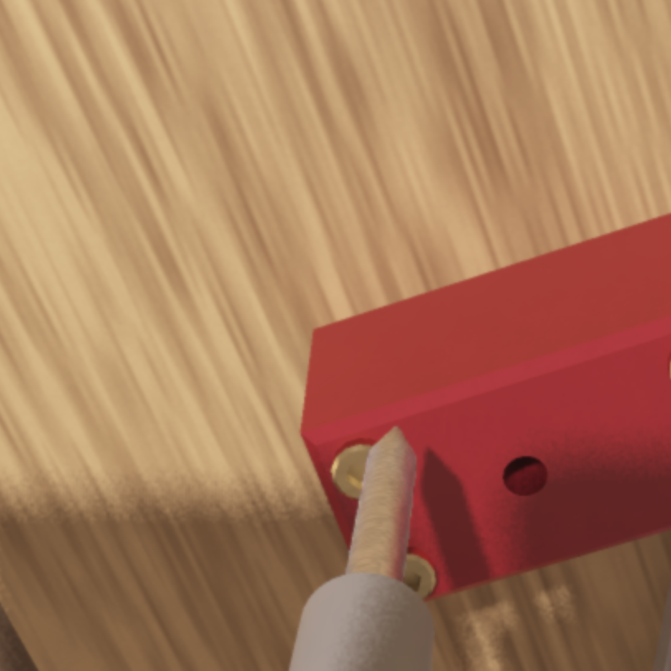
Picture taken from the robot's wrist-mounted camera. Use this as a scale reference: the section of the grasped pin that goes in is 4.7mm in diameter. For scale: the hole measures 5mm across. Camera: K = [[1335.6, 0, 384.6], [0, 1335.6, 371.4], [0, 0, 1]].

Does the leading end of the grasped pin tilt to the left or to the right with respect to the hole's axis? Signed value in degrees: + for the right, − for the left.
4.2
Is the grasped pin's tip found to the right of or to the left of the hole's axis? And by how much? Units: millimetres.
Left, 12.7 mm
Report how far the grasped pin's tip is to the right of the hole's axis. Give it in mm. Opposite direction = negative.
-12.7
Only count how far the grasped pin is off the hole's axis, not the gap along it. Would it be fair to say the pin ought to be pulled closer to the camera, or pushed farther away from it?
pushed
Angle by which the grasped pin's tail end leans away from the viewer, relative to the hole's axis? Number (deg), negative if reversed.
-0.8
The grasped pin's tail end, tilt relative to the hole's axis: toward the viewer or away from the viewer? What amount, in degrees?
Toward, 0.8°
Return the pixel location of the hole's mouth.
[525, 476]
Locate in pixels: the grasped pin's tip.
[396, 429]
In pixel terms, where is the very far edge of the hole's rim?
[527, 495]
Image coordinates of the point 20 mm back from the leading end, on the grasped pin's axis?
[381, 531]
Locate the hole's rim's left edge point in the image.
[502, 478]
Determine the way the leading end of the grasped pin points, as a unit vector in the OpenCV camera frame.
[0.07, -0.39, 0.92]
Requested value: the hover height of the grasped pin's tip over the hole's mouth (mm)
13.1 mm
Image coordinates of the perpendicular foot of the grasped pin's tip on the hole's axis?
[537, 536]
